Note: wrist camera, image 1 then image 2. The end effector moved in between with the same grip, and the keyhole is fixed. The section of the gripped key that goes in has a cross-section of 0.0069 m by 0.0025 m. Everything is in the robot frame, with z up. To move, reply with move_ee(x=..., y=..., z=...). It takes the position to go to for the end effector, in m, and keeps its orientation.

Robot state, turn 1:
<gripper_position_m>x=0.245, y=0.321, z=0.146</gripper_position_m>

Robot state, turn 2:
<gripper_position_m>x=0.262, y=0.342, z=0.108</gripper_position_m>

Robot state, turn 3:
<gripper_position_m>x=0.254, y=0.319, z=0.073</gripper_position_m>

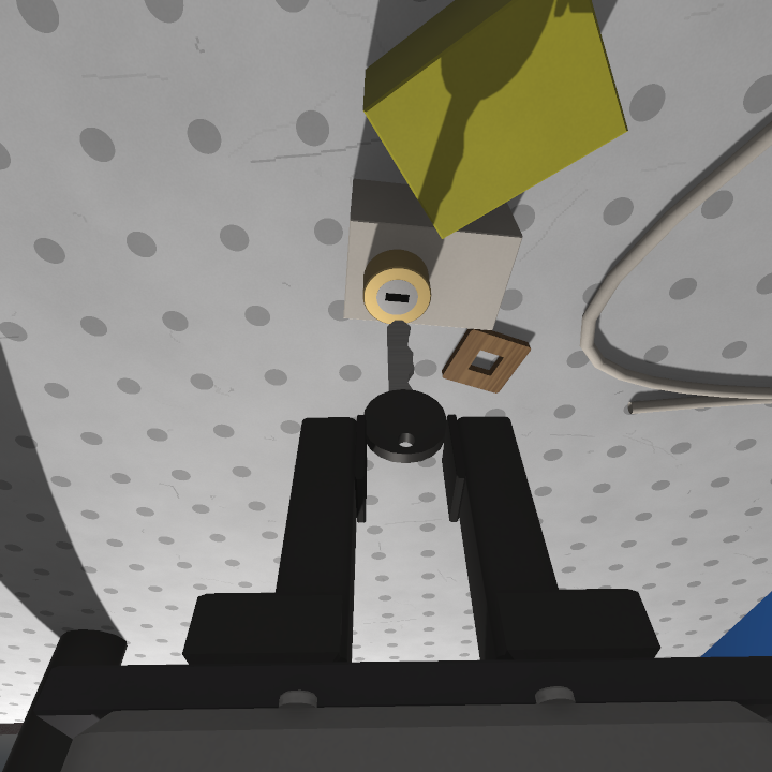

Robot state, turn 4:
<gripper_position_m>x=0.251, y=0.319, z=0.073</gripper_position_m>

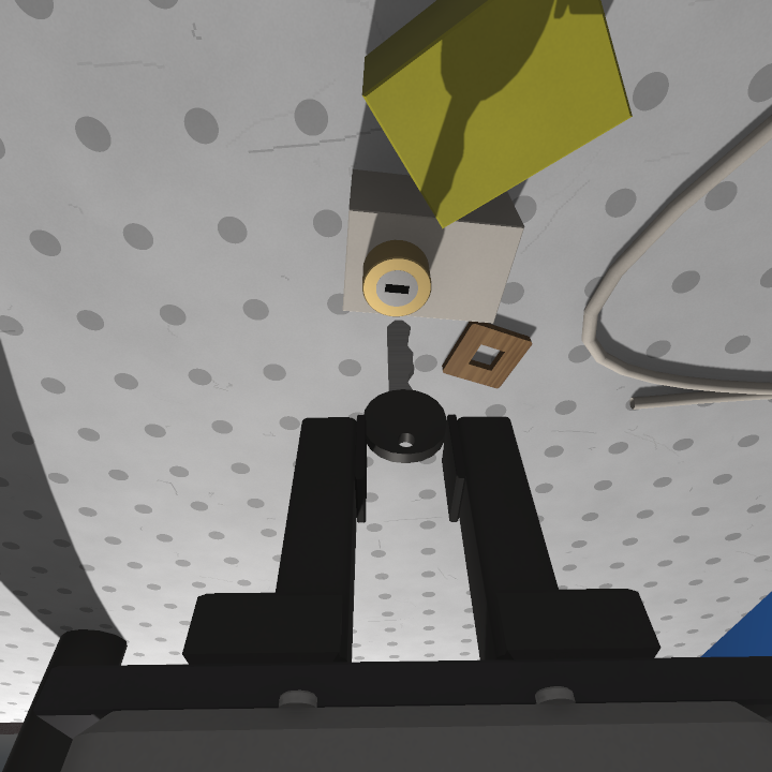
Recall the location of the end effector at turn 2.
x=0.262, y=0.342, z=0.108
